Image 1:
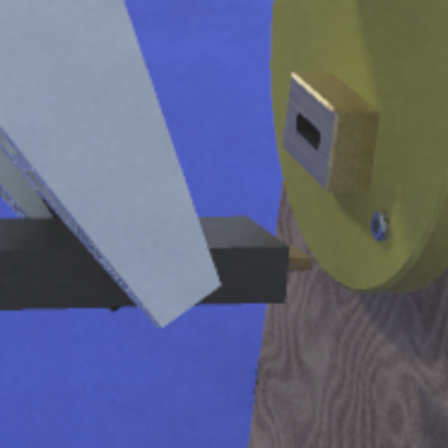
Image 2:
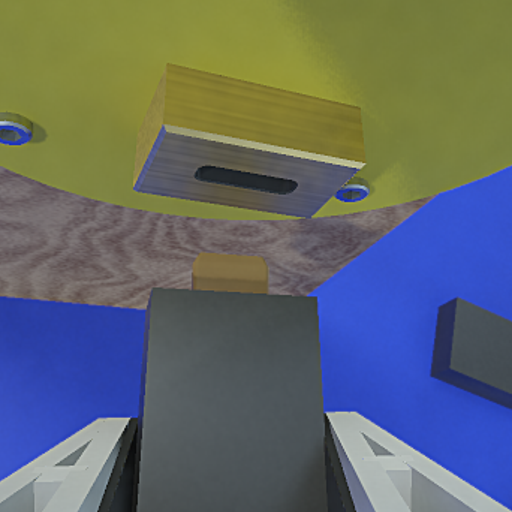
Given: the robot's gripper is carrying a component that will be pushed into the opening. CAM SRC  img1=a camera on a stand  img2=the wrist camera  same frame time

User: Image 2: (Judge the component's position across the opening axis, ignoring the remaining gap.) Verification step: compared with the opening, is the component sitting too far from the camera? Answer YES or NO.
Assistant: YES
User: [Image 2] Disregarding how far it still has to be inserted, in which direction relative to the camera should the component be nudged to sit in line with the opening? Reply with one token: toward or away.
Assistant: toward
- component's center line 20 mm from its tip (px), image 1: [165, 259]
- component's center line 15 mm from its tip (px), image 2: [229, 395]
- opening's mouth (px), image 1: [307, 131]
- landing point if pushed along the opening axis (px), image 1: [303, 257]
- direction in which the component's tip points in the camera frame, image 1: [0.93, 0.04, 0.36]
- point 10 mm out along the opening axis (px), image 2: [247, 286]
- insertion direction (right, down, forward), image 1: [0.93, 0.04, 0.36]
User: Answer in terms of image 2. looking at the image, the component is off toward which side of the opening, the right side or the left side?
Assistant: the left side
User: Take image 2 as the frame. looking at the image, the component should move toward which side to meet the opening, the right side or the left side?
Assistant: the right side
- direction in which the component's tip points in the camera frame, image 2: [-0.04, -0.88, 0.48]
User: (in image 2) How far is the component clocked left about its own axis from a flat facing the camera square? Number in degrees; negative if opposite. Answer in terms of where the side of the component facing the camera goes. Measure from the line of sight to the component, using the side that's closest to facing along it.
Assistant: -11
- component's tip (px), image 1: [302, 257]
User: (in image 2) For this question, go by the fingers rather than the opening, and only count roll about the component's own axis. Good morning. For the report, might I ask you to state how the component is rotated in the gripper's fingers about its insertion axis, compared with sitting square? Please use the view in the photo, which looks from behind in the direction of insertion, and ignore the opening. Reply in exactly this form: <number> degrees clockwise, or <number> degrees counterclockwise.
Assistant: 11 degrees clockwise
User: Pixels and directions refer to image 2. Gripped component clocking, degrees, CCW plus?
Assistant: -11°
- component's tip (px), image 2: [230, 257]
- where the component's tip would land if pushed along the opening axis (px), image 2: [230, 256]
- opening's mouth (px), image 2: [246, 180]
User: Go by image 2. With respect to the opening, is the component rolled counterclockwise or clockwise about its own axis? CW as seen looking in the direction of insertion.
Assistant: counterclockwise
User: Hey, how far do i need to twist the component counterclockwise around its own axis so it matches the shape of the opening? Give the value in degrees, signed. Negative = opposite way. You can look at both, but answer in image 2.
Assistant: -8
